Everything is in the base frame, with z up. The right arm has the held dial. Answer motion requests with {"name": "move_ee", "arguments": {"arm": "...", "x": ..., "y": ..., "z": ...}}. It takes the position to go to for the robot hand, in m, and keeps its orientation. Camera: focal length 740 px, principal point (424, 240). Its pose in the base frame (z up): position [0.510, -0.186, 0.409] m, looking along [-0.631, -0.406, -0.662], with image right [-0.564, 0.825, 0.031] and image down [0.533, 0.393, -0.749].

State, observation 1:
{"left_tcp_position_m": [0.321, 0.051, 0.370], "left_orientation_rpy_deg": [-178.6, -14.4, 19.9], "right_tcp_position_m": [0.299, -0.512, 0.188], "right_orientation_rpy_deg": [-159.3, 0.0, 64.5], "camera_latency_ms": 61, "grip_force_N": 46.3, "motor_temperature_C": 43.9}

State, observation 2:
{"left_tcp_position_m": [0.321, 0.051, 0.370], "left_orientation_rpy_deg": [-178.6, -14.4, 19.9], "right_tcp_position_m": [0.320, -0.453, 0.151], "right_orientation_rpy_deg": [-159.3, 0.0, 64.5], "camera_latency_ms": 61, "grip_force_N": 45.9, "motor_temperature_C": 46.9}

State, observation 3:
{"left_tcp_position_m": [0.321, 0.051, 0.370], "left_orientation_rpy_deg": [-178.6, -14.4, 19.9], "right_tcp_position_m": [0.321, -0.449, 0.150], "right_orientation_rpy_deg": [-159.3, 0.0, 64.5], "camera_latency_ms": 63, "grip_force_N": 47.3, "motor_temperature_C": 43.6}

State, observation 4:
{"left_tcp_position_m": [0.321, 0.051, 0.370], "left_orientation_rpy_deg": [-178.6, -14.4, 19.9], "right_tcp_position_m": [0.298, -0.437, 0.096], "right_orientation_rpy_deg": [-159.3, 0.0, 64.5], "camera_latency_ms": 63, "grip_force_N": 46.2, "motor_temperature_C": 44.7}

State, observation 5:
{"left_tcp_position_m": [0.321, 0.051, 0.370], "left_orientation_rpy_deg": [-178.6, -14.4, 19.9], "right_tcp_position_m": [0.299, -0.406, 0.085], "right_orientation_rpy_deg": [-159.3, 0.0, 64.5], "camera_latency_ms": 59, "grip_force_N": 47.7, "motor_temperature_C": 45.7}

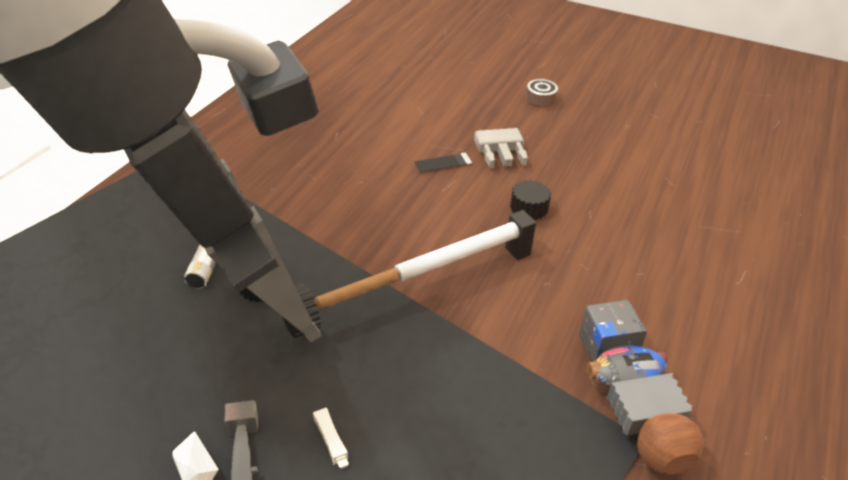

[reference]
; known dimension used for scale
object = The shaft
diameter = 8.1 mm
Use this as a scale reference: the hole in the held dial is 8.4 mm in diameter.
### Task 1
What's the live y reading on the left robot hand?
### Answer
0.051 m

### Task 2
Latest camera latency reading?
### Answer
59 ms
